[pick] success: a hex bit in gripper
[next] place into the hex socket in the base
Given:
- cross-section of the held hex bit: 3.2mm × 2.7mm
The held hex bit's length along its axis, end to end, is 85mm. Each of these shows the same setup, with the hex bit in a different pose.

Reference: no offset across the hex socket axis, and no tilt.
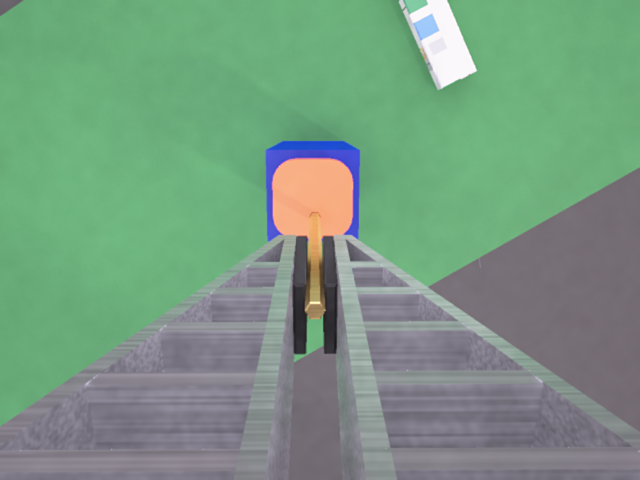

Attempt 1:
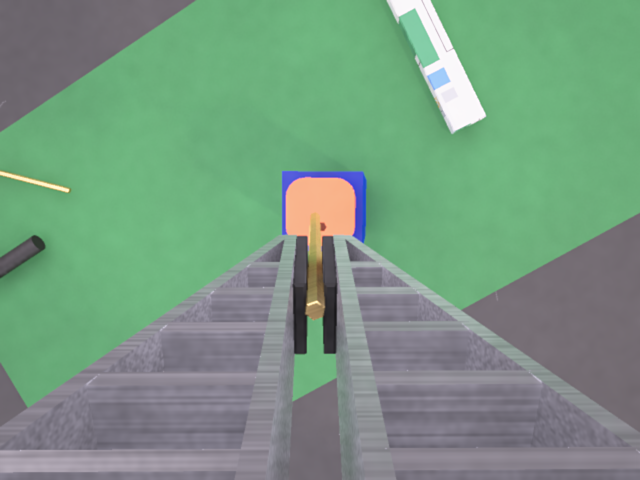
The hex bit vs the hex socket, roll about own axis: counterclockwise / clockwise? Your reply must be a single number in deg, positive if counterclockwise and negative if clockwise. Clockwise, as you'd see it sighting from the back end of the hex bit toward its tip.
+20

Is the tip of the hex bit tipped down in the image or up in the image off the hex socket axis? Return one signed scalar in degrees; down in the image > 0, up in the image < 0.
-8

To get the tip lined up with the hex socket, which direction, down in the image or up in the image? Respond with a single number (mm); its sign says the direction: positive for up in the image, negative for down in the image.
-4.4
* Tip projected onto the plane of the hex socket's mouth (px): (322, 214)

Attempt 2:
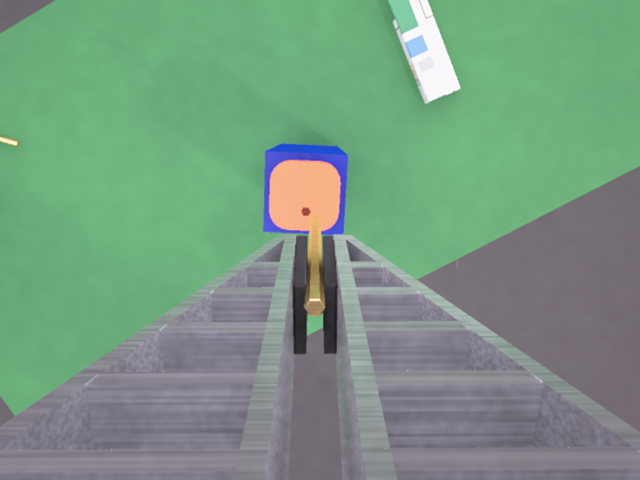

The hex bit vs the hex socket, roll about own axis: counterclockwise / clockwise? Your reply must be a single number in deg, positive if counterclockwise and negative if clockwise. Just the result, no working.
+4

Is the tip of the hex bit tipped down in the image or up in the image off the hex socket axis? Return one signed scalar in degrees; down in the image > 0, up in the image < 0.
+1

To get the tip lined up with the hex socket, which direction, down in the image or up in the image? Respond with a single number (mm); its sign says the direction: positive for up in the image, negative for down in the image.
-1.1
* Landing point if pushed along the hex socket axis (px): (315, 208)

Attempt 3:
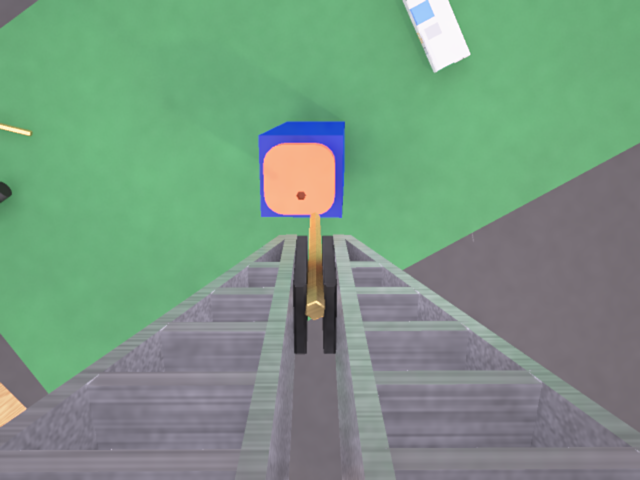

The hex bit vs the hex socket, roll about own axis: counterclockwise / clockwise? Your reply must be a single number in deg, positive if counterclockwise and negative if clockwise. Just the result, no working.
+23

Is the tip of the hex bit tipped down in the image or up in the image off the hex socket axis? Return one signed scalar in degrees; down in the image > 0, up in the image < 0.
+3

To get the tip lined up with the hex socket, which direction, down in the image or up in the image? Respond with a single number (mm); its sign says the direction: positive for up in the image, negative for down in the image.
+2.5
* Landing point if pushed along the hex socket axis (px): (318, 202)

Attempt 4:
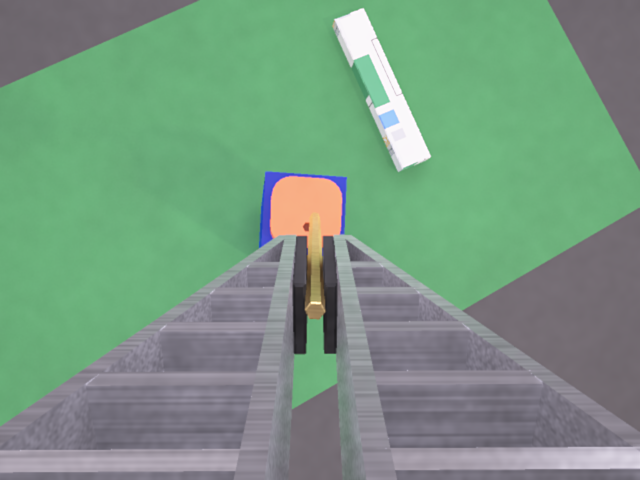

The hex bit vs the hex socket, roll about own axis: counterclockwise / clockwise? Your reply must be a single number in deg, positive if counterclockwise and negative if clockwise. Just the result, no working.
-1

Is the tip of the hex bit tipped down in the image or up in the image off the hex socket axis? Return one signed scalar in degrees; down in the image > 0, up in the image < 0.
-17

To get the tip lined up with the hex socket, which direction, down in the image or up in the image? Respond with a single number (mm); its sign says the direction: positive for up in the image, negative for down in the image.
-1.1
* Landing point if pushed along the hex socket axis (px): (308, 224)

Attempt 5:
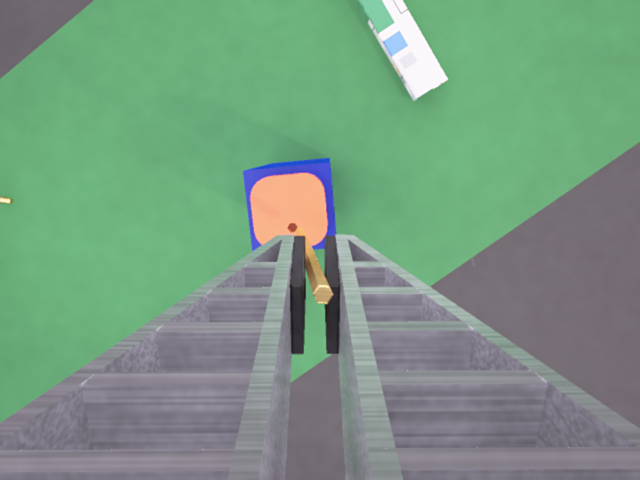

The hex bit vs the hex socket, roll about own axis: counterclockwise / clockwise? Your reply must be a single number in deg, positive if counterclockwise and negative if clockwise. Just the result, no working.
-10

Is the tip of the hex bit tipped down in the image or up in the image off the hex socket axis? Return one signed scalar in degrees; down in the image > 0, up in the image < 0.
+2

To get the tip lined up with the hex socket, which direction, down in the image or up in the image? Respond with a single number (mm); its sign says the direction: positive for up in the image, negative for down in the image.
-0.5
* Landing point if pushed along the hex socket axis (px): (301, 226)

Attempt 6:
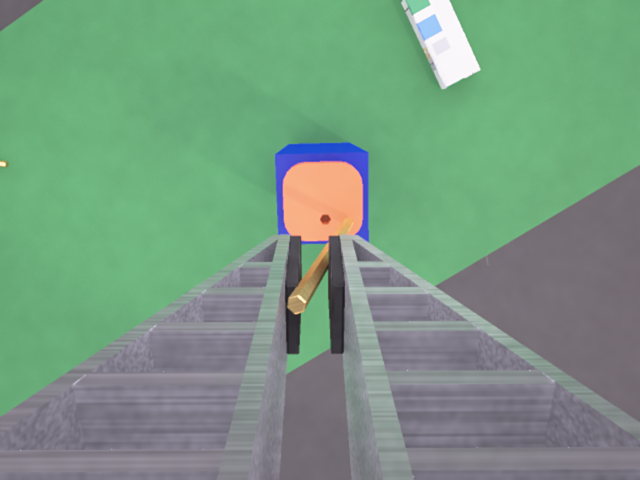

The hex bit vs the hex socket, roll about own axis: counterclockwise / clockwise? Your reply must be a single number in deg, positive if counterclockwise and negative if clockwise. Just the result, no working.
+17

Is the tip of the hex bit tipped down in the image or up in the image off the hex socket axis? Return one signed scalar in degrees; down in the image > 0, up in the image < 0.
+2

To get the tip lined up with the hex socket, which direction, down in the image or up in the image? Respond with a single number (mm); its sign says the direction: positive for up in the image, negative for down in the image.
+0.5
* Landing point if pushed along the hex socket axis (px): (348, 220)
